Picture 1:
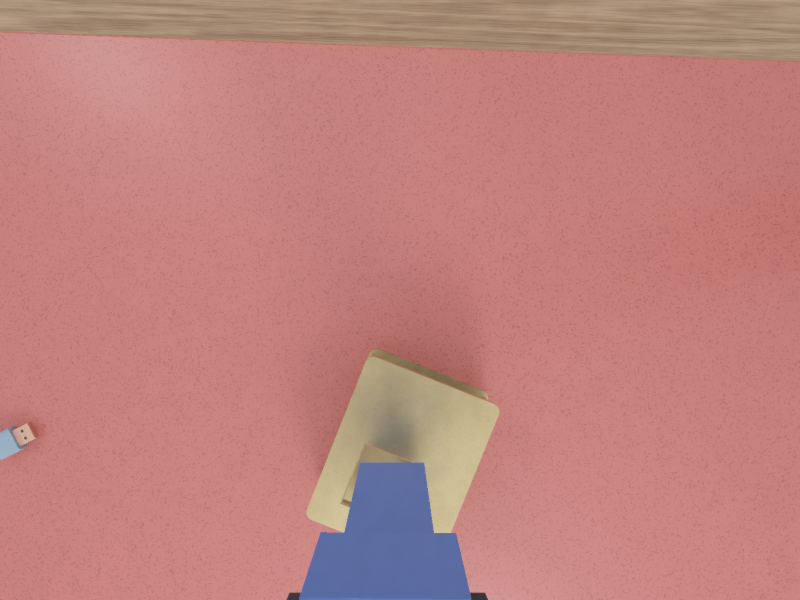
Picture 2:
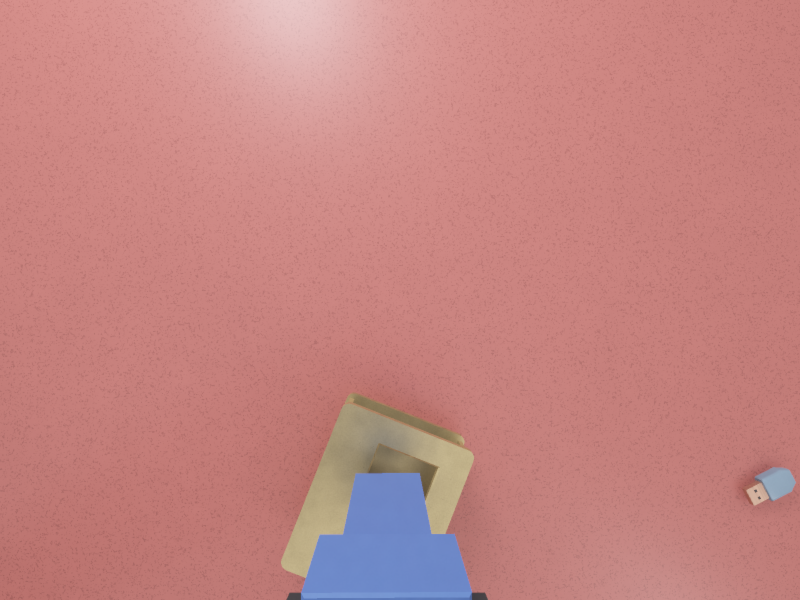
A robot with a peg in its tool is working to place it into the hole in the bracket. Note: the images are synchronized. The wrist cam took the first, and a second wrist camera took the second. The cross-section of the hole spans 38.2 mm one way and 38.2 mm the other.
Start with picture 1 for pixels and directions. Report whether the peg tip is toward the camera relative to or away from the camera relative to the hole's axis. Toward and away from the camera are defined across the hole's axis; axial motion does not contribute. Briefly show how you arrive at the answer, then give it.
Picture 1: tip at x=392, y=494, hole at x=383, y=485
Picture 2: tip at x=387, y=505, hole at x=397, y=486
Let g be the gap along the axis, d the offset away from picture 1's camera, and s the offset to the right in picture 1
s ≈ 5.5 mm
In picture 1 it looks 4.1 mm out along the axis: 0.38 g + 0.93 d - 0.02 s = 4.1
In picture 2 it looks 9.7 mm out along the axis: 0.32 g - 0.94 d - 0.1 s = 9.7
Solving: g = 20.6 mm, d = -3.9 mm
Final answer: Toward

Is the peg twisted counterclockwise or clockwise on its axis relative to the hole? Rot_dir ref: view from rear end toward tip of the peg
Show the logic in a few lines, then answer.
Across its tip, its midline runs from x=360, y=493 to x=424, y=494
Matched to the hole, that would run from x=362, y=482 to x=421, y=505
So it's rolled about 22° counterclockwise
Final answer: Counterclockwise

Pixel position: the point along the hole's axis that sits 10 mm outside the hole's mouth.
x=382, y=492

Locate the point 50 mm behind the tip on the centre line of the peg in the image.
x=390, y=539

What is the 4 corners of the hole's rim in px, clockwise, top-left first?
x=365, y=444, x=424, y=467, x=400, y=526, x=342, y=502

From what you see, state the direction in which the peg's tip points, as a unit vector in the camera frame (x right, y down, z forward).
[0.01, -0.03, 1.00]

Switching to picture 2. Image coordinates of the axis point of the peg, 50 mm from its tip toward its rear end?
x=387, y=547

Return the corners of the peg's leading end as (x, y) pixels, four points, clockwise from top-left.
x=355, y=473, x=419, y=473, x=419, y=537, x=355, y=538

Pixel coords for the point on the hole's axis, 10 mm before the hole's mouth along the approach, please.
x=397, y=492

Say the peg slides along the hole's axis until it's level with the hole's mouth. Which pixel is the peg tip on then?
x=387, y=492

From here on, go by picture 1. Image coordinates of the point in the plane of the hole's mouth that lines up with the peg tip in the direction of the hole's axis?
x=392, y=479
